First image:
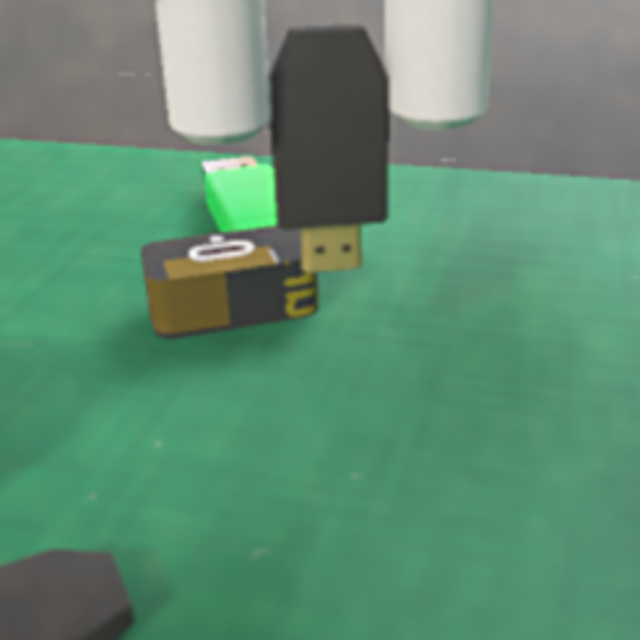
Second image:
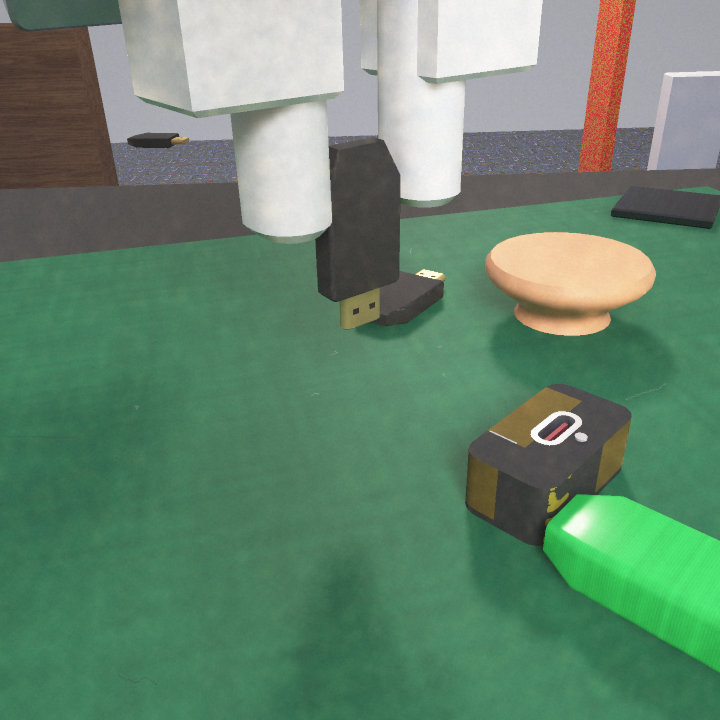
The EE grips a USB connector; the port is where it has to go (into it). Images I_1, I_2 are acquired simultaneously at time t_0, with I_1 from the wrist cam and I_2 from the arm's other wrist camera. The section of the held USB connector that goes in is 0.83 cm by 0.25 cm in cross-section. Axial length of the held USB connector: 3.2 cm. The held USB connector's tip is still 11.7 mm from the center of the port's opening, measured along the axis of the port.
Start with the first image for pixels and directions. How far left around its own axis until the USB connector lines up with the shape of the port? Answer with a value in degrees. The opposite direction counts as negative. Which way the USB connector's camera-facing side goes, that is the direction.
-9
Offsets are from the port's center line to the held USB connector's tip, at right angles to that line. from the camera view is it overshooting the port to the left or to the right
to the right
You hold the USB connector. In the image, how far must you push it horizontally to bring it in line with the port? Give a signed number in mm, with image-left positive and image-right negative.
+17 mm
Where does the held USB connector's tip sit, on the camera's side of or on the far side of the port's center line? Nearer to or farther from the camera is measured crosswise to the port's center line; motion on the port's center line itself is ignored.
camera's side
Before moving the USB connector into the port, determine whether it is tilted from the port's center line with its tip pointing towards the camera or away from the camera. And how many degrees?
1° towards
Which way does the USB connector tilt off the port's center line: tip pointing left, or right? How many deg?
0°
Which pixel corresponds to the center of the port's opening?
[221, 250]
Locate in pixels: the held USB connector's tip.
[332, 267]
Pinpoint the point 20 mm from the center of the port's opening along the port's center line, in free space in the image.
[211, 139]
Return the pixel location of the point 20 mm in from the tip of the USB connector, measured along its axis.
[329, 124]
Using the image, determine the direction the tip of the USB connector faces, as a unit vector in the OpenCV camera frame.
[0.02, 0.88, 0.47]
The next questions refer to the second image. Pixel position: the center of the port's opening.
[556, 427]
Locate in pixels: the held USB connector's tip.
[360, 322]
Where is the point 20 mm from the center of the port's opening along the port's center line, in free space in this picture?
[571, 320]
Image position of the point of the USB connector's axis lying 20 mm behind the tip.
[358, 216]
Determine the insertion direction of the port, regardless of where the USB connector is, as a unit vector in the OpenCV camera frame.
[0.03, 0.87, 0.49]
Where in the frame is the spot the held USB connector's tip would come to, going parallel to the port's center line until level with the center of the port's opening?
[361, 377]
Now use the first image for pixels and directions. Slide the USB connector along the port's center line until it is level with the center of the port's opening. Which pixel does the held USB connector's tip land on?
[334, 340]
